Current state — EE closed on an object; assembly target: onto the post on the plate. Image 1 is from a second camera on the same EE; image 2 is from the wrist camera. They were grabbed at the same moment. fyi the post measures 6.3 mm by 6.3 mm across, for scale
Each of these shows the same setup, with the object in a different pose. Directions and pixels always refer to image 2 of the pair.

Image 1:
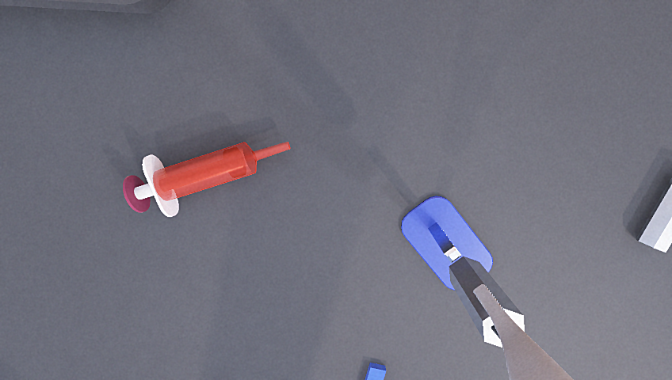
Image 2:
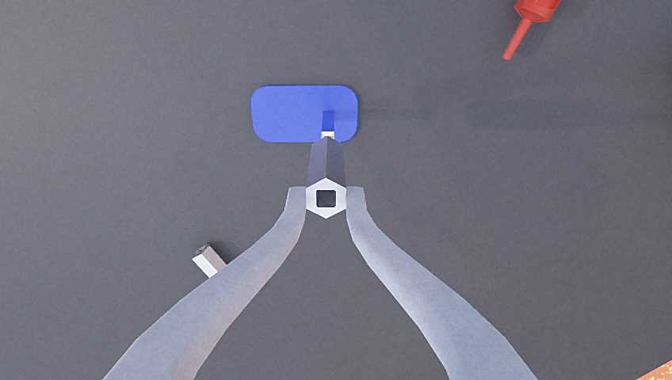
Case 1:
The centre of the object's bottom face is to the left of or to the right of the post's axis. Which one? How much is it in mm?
0 mm
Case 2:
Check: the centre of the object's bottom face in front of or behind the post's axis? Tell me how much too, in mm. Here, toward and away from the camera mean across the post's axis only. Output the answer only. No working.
0 mm
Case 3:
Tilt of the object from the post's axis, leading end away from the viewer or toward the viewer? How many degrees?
0°
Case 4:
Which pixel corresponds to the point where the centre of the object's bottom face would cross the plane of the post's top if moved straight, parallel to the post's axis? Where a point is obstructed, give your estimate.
x=327, y=139
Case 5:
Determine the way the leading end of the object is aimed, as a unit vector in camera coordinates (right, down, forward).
[-0.01, -0.45, 0.89]

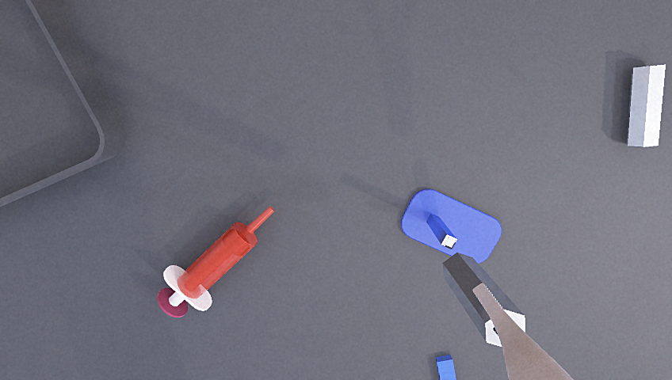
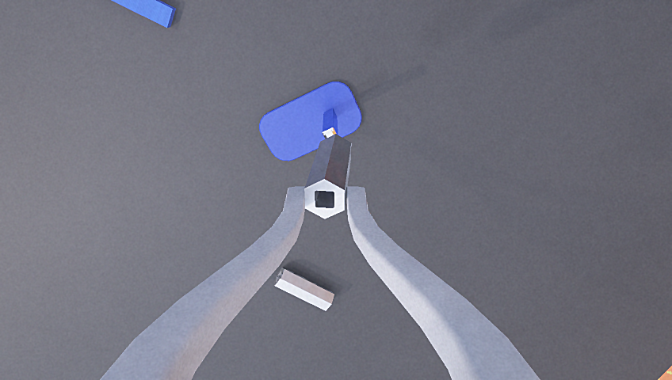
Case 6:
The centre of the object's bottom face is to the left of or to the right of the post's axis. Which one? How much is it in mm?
3 mm right
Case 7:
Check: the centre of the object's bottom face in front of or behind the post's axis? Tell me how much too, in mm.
3 mm in front
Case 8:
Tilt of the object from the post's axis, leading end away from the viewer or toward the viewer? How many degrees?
2° toward
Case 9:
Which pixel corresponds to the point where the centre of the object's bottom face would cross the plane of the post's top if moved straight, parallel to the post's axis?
x=335, y=129
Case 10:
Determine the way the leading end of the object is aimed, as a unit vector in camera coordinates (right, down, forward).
[0.09, -0.48, 0.87]

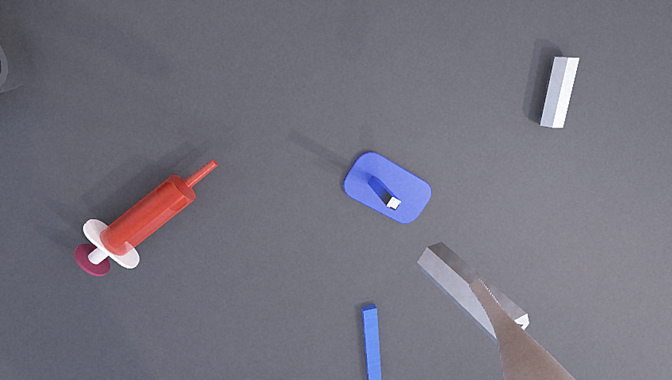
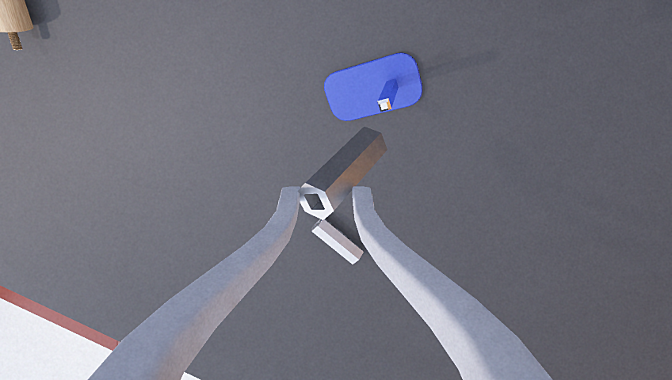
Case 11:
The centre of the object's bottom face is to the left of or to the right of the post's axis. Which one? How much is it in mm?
0 mm
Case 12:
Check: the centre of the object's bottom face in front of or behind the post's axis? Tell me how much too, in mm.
3 mm in front
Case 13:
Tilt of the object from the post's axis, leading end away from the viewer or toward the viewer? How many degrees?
12° toward
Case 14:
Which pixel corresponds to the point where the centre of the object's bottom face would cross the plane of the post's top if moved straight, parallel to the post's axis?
x=386, y=100
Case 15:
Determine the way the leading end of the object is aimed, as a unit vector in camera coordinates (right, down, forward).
[0.51, -0.55, 0.66]

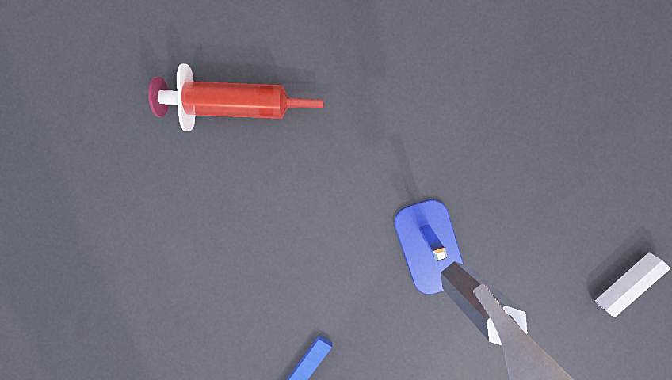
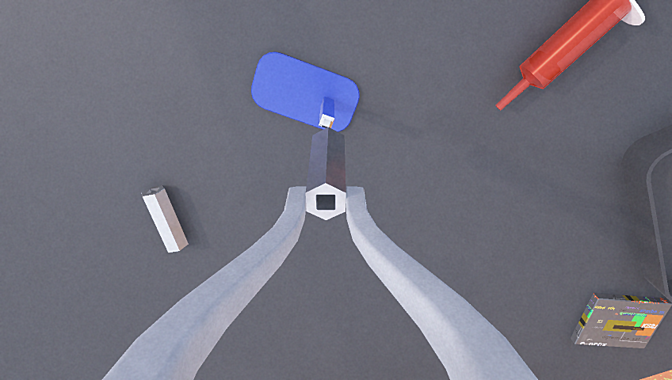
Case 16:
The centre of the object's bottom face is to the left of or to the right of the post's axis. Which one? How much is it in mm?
1 mm right
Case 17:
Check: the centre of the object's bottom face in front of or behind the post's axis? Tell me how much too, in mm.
1 mm behind
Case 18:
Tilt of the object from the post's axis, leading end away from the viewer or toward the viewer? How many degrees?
8° toward
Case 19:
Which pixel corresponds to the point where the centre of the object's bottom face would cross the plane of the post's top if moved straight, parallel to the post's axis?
x=329, y=124
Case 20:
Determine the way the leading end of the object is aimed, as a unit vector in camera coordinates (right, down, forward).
[0.01, -0.57, 0.82]
